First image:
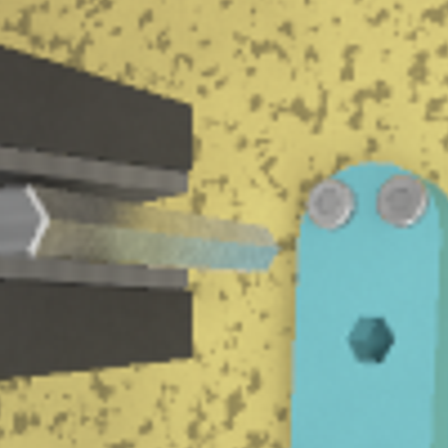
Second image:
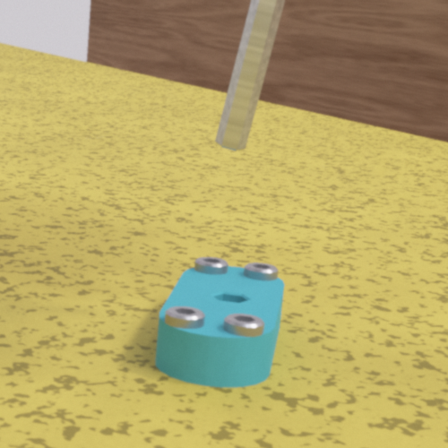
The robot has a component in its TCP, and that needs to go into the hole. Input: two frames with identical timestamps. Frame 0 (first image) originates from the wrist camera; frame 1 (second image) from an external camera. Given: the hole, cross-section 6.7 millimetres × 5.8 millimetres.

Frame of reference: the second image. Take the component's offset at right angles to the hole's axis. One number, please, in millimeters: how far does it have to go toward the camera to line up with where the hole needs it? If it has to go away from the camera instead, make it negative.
+9.6 mm
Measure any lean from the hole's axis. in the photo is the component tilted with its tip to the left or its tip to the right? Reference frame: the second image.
left
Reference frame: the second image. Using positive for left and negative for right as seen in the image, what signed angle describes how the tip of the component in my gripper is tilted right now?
9°
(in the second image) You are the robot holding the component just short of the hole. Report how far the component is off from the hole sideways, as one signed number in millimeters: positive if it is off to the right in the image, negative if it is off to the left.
-2.9 mm
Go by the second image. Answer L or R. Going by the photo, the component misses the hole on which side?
L
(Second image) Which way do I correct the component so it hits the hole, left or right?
right
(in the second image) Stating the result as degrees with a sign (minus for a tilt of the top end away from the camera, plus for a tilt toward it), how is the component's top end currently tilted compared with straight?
+5°
